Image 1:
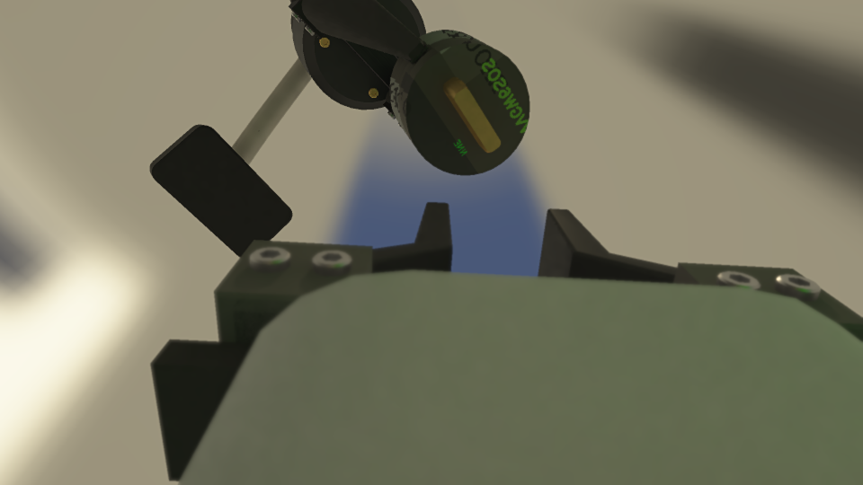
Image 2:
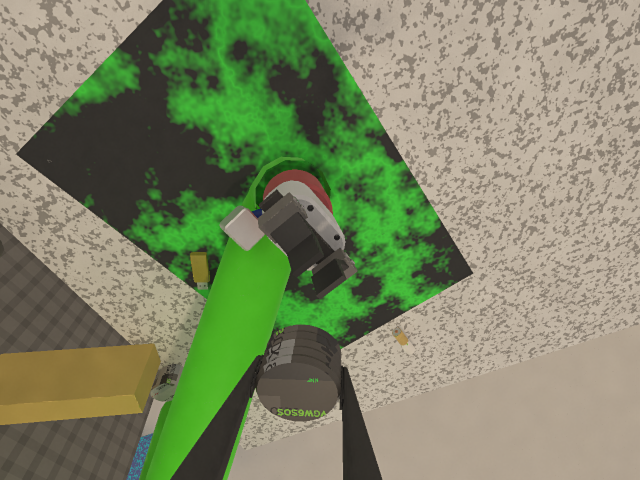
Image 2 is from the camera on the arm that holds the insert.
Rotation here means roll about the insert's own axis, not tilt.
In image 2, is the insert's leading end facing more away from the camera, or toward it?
Away

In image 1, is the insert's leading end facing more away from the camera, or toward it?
Toward

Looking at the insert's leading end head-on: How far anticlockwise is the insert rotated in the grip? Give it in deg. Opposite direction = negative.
-7
